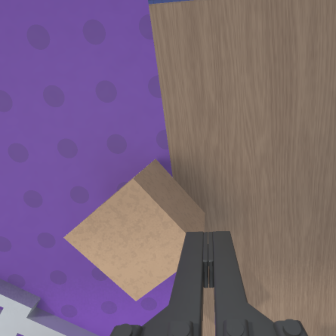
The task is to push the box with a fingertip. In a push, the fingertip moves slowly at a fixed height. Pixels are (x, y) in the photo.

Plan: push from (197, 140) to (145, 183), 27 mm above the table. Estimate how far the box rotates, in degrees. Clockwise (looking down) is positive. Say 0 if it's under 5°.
-31
